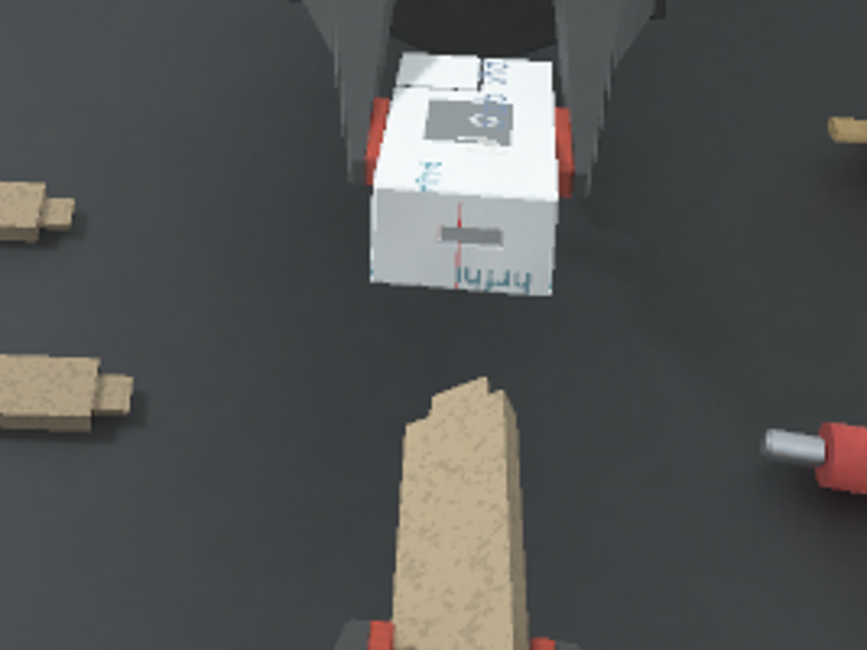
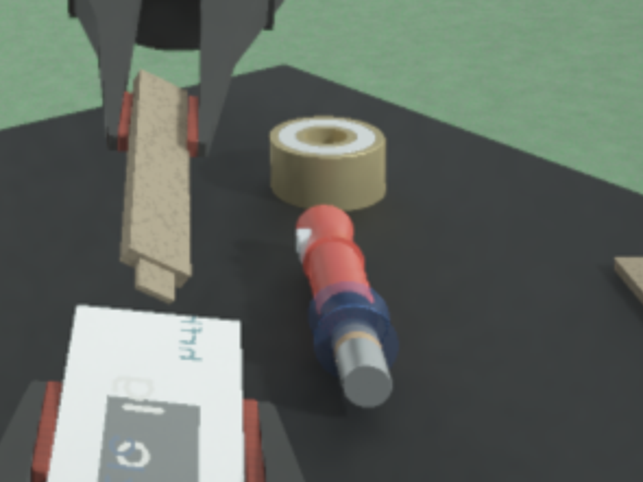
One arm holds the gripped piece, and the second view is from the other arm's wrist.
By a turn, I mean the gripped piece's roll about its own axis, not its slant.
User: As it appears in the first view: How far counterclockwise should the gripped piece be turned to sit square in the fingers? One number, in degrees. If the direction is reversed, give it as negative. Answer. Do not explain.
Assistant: -27
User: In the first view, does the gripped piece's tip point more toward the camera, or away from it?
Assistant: Away
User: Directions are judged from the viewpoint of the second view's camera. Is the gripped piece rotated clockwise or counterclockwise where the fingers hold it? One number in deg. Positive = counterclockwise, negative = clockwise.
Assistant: -27
